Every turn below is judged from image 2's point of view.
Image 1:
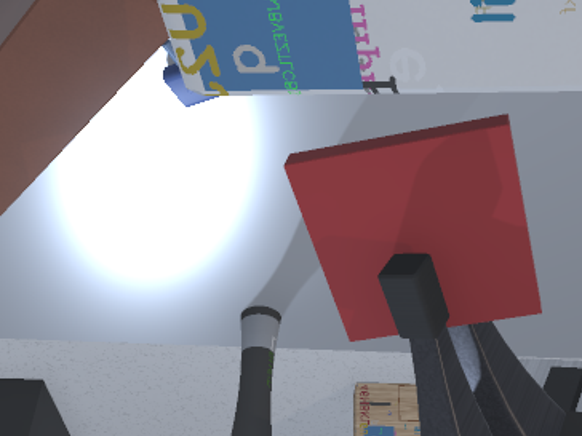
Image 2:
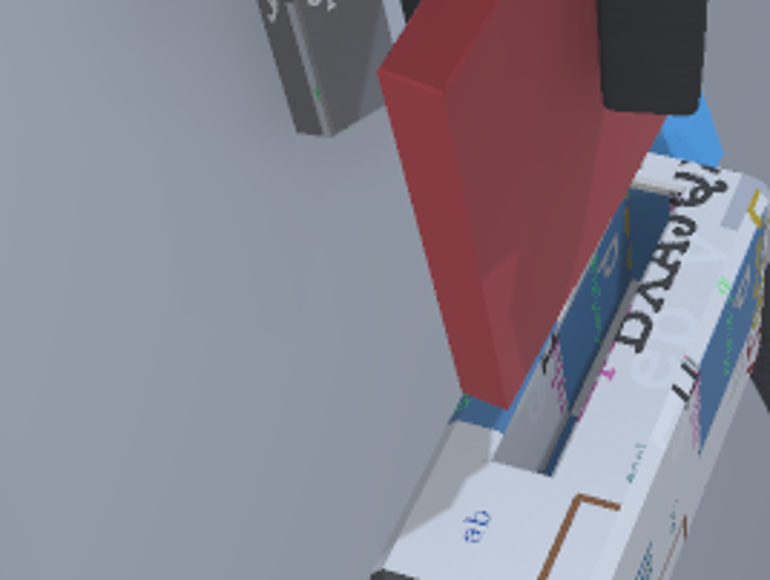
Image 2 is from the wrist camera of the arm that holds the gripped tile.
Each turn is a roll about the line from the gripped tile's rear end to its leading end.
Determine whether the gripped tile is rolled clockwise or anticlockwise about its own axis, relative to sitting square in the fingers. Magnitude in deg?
clockwise, 19°
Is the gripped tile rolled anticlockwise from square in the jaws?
no
